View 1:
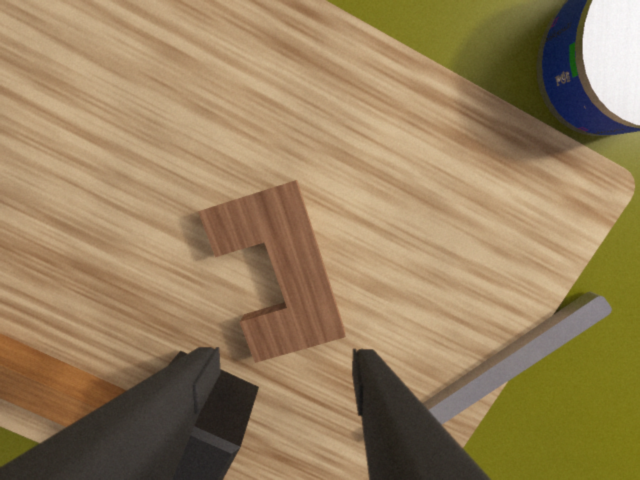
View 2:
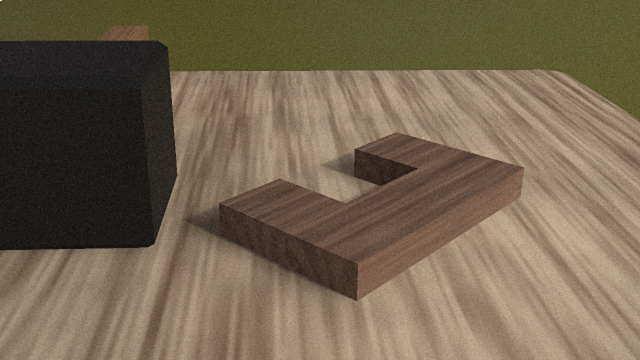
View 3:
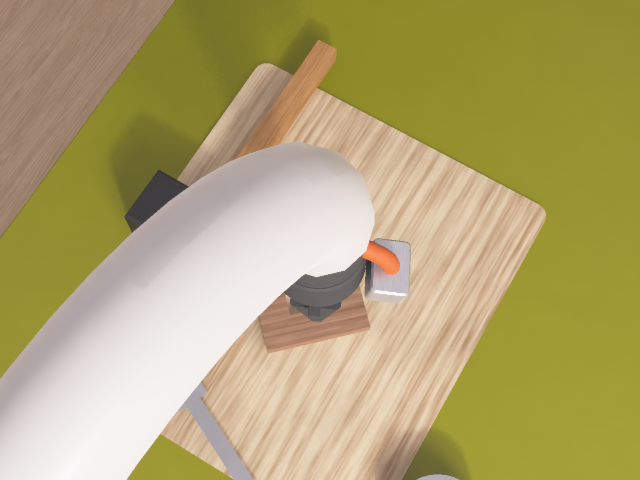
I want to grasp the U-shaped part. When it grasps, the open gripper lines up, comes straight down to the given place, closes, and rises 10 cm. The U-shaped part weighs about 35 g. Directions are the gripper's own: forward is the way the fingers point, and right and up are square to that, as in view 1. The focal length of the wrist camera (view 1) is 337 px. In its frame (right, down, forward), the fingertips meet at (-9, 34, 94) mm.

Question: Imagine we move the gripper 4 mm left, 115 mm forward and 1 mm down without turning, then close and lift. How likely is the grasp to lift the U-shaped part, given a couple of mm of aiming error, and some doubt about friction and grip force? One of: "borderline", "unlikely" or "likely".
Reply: borderline
